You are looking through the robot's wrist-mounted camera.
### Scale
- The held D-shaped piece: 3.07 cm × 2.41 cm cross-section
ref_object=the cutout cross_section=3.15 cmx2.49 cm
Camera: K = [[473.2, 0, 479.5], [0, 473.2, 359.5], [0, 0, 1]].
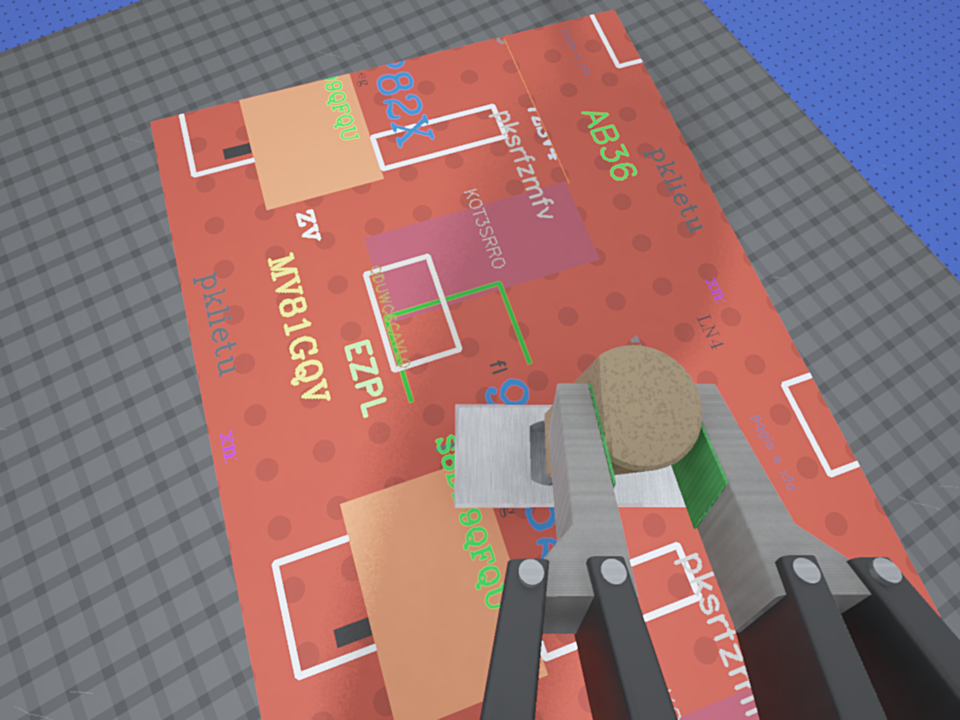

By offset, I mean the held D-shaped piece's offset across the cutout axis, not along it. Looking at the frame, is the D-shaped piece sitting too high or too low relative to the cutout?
Too high

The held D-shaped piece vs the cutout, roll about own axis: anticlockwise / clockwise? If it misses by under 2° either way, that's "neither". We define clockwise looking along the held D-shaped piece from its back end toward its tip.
neither

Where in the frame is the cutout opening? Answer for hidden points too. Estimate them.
(548, 452)

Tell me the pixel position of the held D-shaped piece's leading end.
(565, 443)

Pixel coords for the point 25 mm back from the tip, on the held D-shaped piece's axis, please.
(578, 437)

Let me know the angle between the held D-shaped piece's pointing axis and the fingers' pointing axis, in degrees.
60

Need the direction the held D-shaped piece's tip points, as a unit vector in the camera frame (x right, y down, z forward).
[-0.02, 0.27, 0.96]

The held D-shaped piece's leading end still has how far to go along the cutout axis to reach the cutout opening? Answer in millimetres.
Unclear from nearly end-on: roughly 26 to 51 mm. A side view would help.

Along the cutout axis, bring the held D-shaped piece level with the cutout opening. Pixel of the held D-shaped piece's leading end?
(552, 450)

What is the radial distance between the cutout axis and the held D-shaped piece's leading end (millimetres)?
2.2
